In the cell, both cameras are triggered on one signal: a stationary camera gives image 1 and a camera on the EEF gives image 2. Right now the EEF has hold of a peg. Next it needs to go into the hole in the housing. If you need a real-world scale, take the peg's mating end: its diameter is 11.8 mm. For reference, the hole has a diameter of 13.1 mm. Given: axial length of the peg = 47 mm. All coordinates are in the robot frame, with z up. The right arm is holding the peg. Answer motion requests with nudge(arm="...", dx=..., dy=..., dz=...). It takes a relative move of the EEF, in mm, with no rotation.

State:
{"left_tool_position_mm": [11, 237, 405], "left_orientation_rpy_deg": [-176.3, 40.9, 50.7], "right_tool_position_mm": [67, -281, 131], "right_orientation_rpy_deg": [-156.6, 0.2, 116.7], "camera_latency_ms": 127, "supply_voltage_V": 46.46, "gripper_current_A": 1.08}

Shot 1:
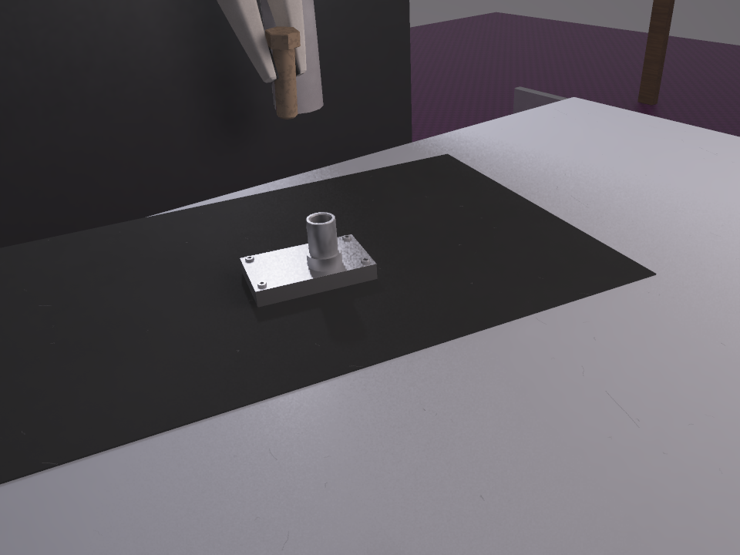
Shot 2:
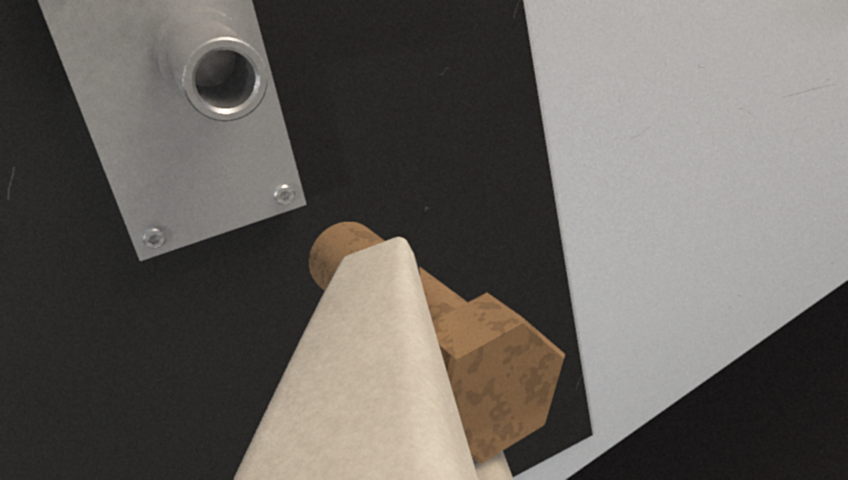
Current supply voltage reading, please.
46.46 V
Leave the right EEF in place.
nudge(arm="right", dx=0, dy=0, dz=0)
